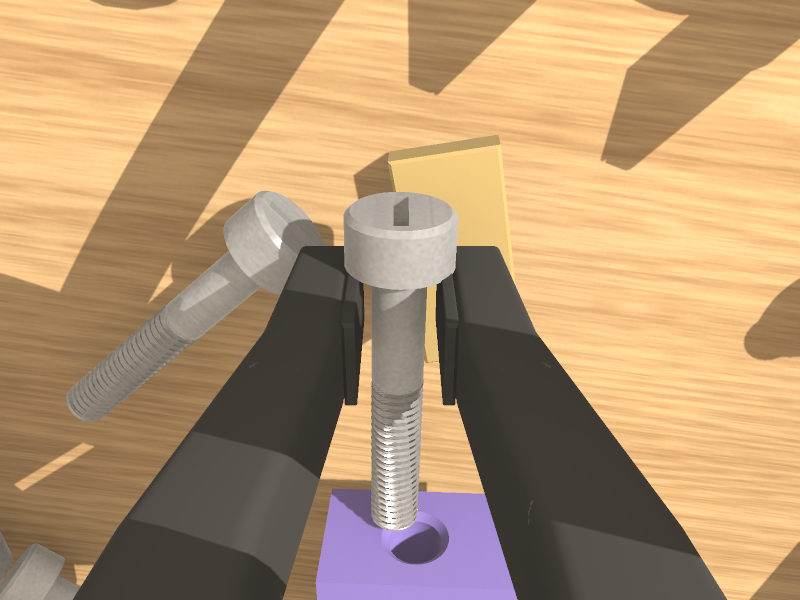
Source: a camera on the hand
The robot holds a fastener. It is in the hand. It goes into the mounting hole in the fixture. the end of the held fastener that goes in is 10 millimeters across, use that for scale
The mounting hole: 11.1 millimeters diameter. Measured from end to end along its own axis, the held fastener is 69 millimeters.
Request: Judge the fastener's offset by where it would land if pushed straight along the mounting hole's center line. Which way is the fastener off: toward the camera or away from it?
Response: Away from the camera, 4.7 mm.
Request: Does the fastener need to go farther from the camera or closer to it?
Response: Closer to the camera, by 4.7 mm.
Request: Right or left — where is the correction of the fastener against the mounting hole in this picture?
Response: Right
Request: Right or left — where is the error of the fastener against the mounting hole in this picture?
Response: Left
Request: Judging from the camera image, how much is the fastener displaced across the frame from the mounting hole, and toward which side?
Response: 4.4 mm toward the left
